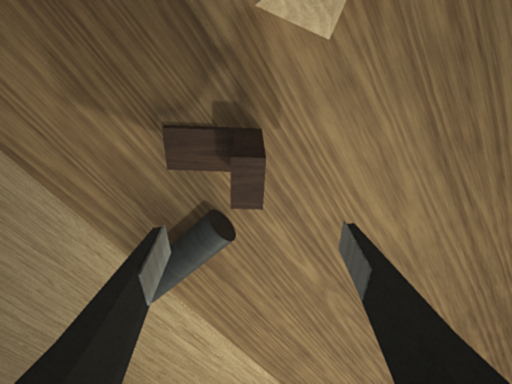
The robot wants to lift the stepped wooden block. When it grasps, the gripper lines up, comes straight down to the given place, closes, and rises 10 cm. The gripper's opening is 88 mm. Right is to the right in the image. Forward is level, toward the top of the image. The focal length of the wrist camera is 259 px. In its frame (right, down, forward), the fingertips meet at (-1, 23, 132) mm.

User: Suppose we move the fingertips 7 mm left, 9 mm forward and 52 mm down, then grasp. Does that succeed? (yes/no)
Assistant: yes
